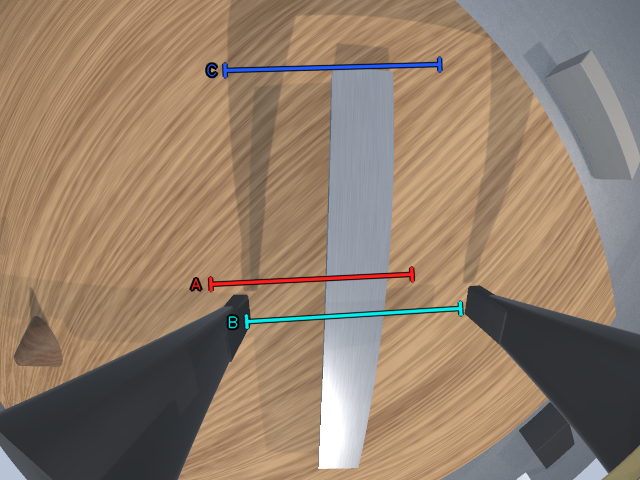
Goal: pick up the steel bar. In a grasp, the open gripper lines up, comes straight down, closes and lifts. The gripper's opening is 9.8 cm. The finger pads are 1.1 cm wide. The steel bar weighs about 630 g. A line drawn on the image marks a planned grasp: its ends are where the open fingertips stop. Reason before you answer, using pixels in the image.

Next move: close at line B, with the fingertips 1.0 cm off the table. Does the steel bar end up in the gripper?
Open fingertips: [246, 321] and [460, 308]
Way in: clear.
The fingers overlap it by 0.7 cm from their tips.
Width at the pads: 2.4 cm
Once gripped, the pads press on it head-on.
Weight: about 630 g
Center of mass: [351, 317], 0.0 cm horizontally from the middle of where it's gripped
The pads can hold that.
Answer: Yes.
